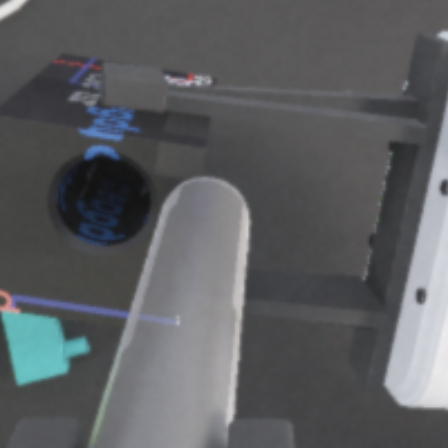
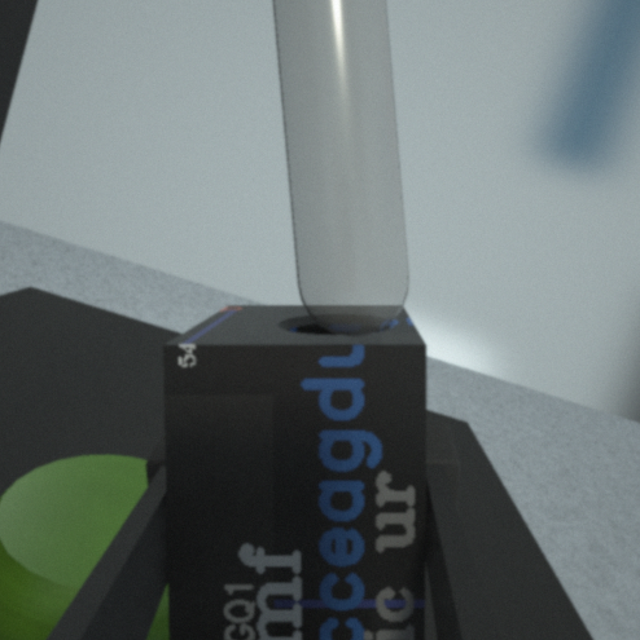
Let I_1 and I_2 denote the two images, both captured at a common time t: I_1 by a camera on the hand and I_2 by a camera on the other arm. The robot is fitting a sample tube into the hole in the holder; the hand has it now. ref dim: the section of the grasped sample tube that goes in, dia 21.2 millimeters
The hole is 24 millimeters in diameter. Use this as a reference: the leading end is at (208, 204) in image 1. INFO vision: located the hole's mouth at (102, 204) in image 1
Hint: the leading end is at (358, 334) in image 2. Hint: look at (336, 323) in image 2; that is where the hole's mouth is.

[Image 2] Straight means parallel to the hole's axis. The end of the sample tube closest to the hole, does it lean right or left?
It leans right.
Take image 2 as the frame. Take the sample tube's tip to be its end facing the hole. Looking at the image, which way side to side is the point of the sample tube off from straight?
Right
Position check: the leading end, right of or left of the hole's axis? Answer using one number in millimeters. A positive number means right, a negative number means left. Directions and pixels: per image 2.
4.6
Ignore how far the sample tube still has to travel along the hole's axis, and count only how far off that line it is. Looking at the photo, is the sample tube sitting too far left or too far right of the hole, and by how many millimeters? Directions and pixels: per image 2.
Too far right, 4.6 mm
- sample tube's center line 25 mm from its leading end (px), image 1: (199, 247)
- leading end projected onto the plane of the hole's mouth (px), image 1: (208, 201)
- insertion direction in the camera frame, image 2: [0.00, 1.00, 0.05]
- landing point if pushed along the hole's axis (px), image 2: (358, 348)
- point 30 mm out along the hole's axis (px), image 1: (83, 246)
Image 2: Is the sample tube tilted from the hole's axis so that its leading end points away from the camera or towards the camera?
towards
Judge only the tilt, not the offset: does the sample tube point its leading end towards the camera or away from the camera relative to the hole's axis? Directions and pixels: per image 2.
towards
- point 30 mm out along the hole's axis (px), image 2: (336, 197)
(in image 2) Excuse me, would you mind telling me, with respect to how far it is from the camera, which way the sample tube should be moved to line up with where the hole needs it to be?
Farther from the camera
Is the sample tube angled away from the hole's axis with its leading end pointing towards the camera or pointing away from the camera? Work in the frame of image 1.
towards
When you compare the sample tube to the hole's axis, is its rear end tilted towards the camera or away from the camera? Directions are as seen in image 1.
away
